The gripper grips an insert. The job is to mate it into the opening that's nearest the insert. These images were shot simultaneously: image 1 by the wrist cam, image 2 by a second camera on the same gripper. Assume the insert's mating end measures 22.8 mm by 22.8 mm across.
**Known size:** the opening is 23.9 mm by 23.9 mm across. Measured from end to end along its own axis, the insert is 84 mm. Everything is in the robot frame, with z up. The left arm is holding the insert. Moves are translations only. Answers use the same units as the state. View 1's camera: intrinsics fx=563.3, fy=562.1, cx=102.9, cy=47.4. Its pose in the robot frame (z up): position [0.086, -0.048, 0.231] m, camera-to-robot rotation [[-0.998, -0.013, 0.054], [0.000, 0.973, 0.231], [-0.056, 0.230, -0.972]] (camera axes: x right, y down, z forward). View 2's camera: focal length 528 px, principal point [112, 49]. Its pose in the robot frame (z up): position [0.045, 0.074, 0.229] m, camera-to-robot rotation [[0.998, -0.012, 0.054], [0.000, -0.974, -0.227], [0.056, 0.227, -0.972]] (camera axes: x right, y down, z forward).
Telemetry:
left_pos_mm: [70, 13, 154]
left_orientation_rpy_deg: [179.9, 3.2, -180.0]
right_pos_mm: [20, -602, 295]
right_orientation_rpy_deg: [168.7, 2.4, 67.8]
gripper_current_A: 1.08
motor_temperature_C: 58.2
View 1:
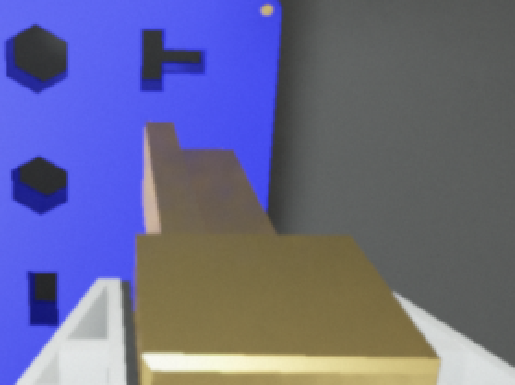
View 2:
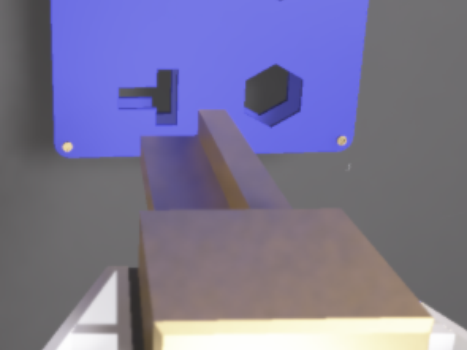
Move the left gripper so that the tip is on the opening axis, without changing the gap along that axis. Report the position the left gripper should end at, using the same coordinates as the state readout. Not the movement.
[69, 4, 154]
